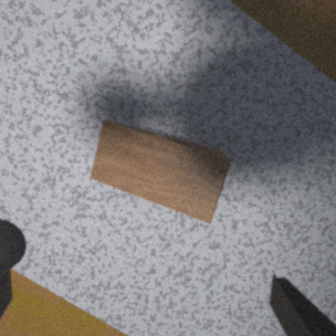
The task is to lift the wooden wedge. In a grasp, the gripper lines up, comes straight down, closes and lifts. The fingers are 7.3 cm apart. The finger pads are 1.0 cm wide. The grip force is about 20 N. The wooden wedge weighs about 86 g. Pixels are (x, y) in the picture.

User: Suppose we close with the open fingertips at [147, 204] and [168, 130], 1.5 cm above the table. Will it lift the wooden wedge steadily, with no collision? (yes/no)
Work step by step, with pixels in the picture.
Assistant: Way in: clear.
The fingers overlap it by 0.9 cm from their tips.
Width at the pads: 5.7 cm
Once gripped, the pads press on it head-on.
Weight: about 86 g
Center of mass: [172, 172], 1.4 cm horizontally from the middle of where it's gripped
The pads can hold that.
Answer: yes
